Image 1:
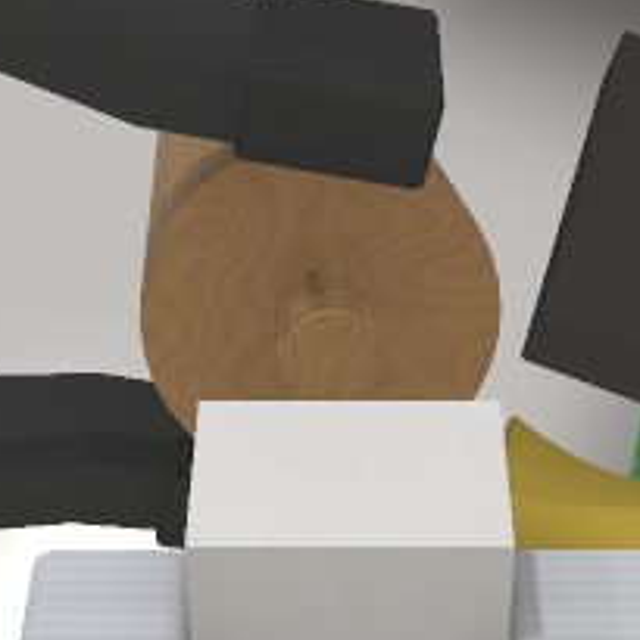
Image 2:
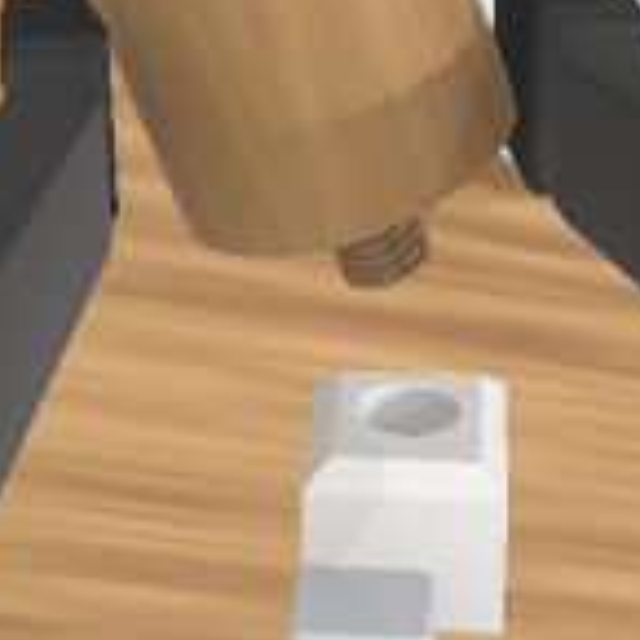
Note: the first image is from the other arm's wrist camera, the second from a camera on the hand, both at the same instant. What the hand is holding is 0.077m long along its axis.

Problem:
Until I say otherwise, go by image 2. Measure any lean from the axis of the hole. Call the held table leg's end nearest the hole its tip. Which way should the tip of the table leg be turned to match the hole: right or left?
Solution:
Left

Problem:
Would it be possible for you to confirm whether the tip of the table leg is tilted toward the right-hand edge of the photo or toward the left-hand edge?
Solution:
It is tilted toward the right-hand edge.
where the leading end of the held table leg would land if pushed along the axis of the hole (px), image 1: (330, 499)
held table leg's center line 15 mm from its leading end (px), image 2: (329, 115)

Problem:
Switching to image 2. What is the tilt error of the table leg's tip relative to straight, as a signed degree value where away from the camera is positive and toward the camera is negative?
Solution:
+5°

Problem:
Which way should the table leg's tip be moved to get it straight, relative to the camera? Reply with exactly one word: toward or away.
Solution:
toward
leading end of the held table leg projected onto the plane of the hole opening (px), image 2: (387, 421)
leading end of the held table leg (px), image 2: (388, 264)

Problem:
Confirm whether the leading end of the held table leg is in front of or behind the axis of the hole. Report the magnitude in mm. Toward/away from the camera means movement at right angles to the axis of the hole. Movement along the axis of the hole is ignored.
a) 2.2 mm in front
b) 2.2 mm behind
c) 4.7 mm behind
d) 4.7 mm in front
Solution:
a
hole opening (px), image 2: (409, 408)
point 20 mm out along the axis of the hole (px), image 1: (362, 305)
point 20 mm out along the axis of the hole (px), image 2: (412, 206)
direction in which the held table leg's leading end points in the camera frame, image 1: [0.08, 0.30, -0.95]
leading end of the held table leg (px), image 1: (332, 360)
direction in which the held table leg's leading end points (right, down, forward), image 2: [0.39, 0.82, 0.43]
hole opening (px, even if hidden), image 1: (363, 478)
